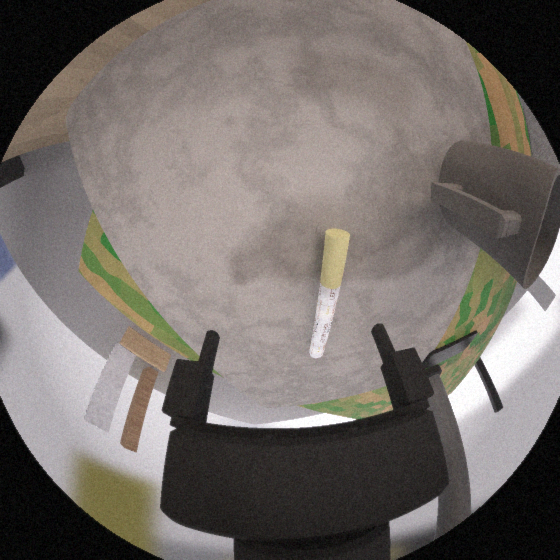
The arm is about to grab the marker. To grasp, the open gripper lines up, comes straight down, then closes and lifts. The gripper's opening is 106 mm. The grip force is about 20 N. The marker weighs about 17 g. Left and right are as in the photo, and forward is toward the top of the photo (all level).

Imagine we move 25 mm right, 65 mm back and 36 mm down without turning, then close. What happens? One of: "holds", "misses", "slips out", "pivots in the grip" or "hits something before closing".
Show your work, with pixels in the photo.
Open fingertips: [264, 344] and [360, 338]
Their height above the table: 7 mm
Way in: clear.
The fingers overlap it by 9 mm from their tips.
Width at the pads: 15 mm
Once gripped, the pads press on it about 5° from head-on.
Weight: about 17 g
Center of mass: [325, 309], 51 mm horizontally from the middle of where it's gripped
The pads can hold that.
Answer: holds
